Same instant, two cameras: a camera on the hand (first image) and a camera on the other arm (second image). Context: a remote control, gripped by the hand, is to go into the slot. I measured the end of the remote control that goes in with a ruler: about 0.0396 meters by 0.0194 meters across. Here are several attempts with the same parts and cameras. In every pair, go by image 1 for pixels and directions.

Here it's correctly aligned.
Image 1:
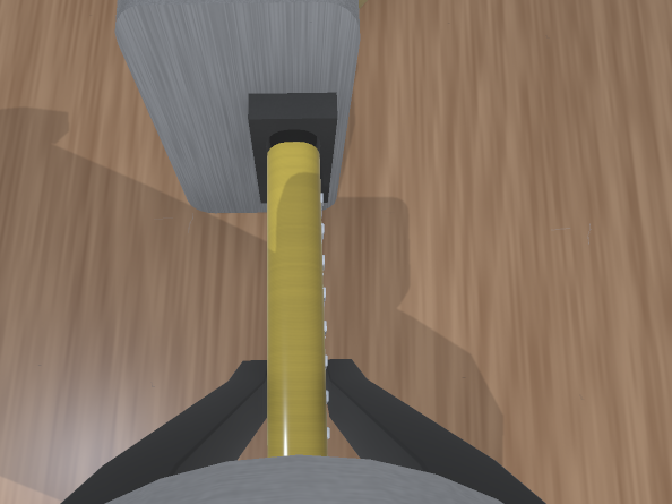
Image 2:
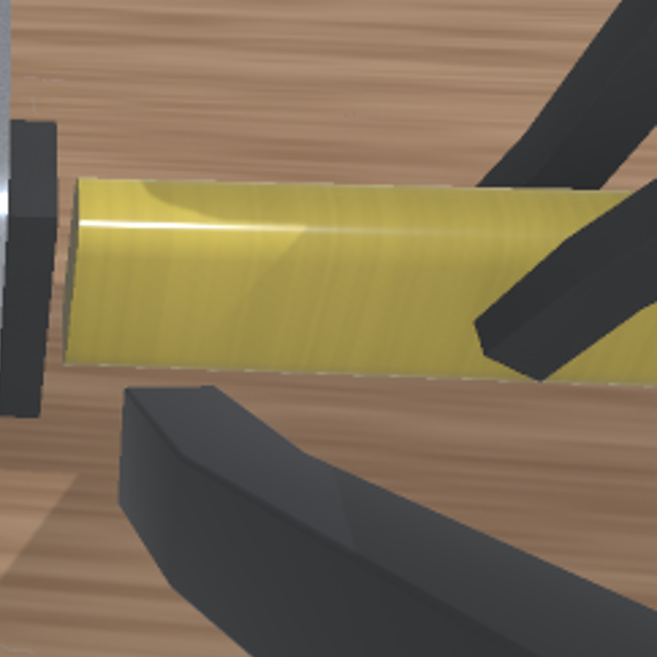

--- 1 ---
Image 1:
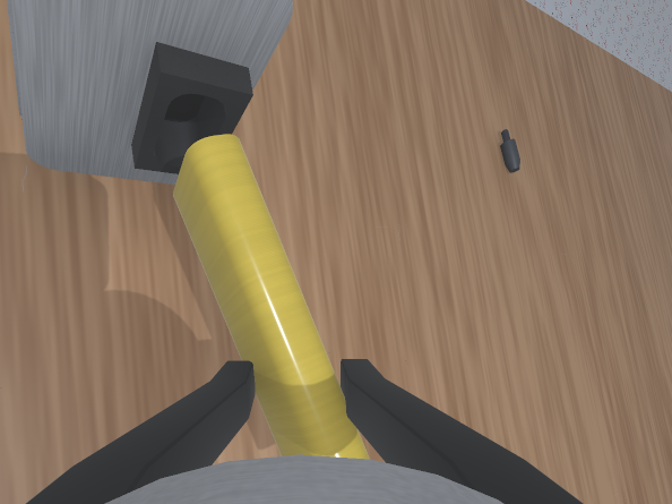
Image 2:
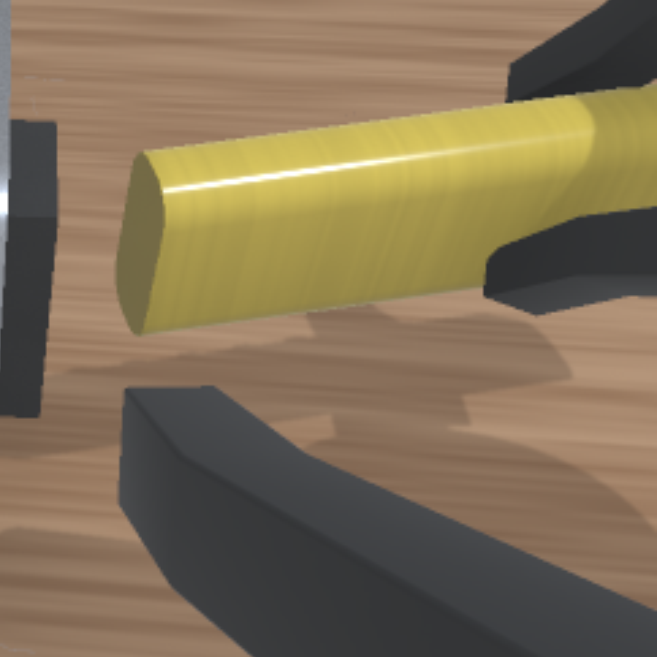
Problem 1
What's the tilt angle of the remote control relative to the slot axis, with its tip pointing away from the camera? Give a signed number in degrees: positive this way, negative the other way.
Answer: -6
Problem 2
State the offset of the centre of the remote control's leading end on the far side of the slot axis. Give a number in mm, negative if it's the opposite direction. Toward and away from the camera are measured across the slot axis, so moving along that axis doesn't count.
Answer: -5
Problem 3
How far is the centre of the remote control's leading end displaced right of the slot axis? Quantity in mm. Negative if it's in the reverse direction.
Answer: 4
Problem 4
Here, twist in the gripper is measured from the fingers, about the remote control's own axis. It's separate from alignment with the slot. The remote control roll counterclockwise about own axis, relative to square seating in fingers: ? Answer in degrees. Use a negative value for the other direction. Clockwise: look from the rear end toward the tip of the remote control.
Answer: -27

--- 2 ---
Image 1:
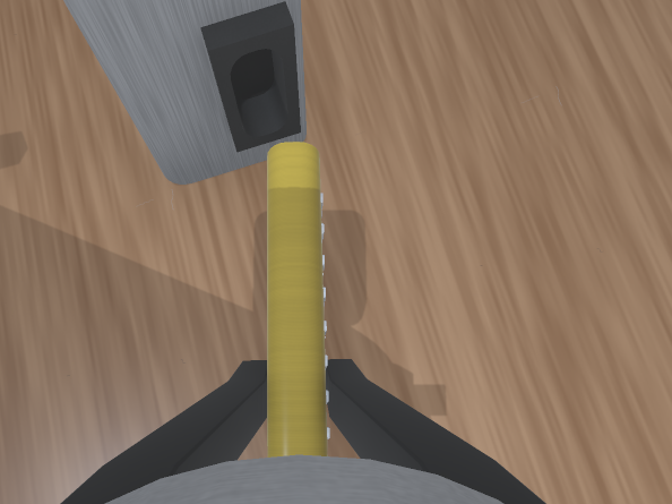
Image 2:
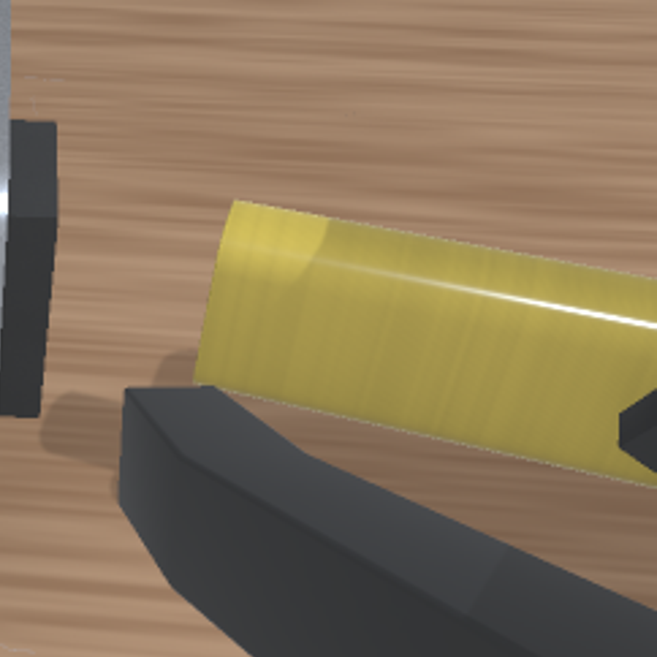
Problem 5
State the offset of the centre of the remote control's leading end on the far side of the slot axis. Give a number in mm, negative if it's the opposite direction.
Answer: 7
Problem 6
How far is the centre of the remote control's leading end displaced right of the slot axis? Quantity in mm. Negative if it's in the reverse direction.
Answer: 2
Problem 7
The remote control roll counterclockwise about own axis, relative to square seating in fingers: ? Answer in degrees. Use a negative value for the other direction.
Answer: 0

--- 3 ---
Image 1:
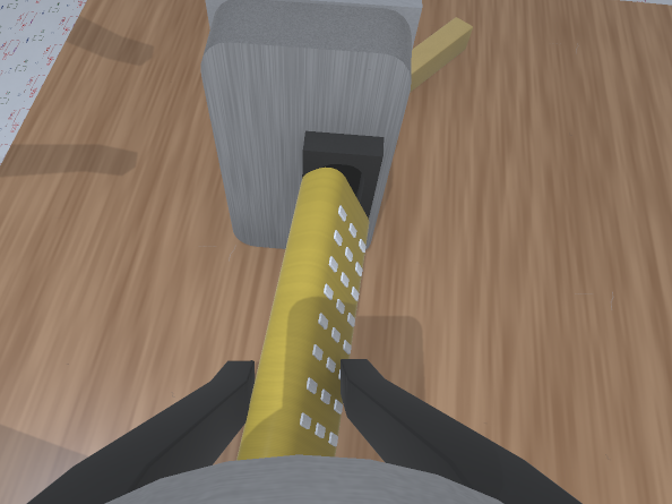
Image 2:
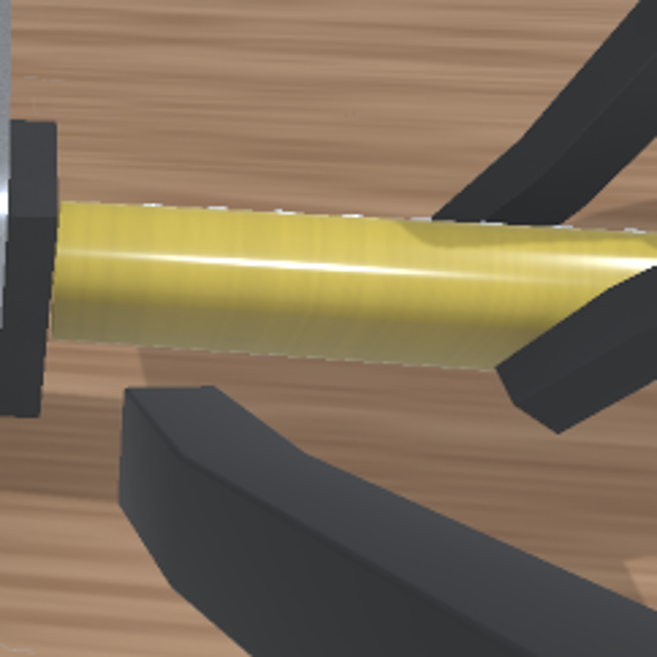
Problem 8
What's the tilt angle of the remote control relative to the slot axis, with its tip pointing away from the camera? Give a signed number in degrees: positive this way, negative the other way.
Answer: 1
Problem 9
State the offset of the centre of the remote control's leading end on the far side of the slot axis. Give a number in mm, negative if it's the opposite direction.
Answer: 0
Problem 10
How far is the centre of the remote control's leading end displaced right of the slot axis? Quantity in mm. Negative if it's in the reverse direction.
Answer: 0
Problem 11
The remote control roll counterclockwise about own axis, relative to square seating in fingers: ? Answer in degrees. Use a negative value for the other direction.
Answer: 30

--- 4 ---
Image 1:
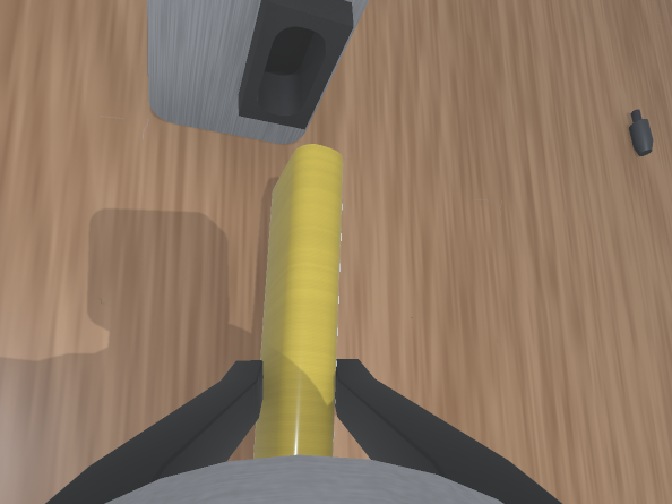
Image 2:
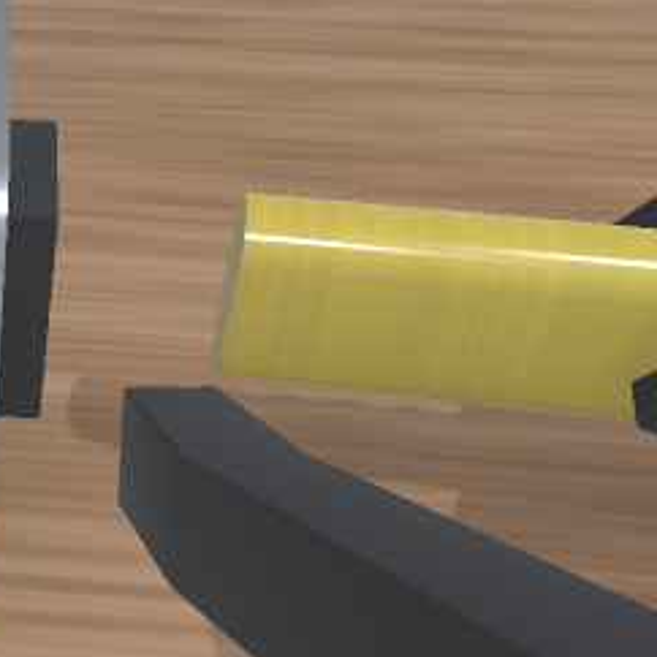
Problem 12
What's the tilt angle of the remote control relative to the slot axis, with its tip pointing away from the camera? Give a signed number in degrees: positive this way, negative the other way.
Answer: 1
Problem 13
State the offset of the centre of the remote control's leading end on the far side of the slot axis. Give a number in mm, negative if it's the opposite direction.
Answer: 11
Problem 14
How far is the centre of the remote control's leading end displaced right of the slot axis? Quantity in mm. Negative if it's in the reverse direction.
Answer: 4
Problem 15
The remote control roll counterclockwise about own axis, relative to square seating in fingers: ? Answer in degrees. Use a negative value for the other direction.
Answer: -21
